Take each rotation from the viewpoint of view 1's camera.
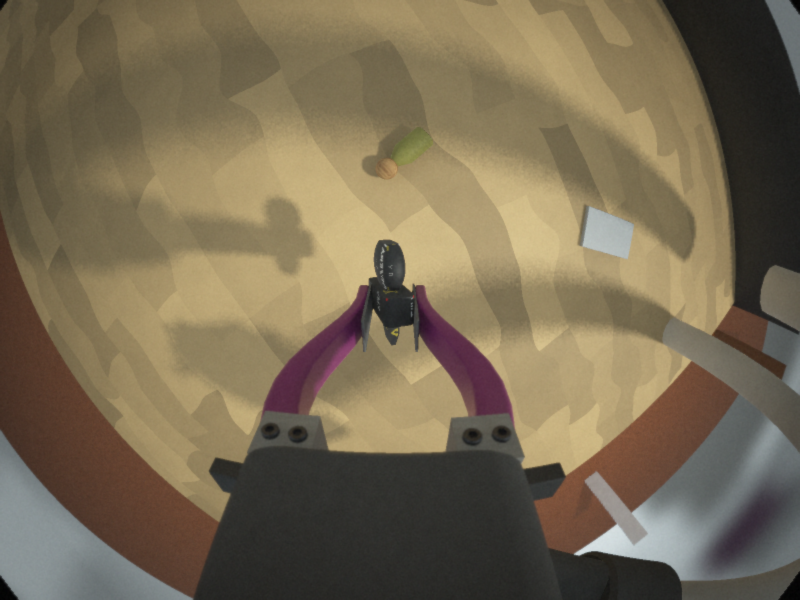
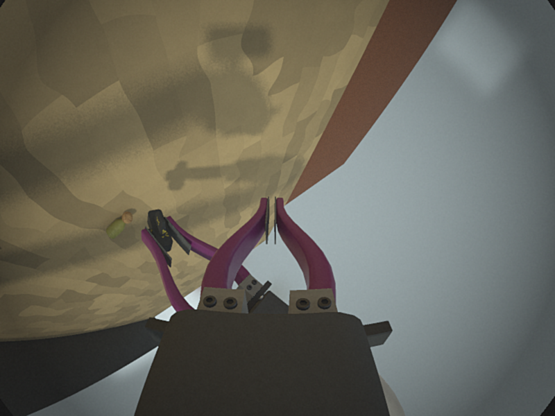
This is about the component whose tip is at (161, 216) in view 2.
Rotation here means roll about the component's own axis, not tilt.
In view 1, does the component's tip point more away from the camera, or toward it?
away
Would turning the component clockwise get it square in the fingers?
yes
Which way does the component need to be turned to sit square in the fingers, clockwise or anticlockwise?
clockwise
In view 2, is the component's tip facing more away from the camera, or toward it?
toward
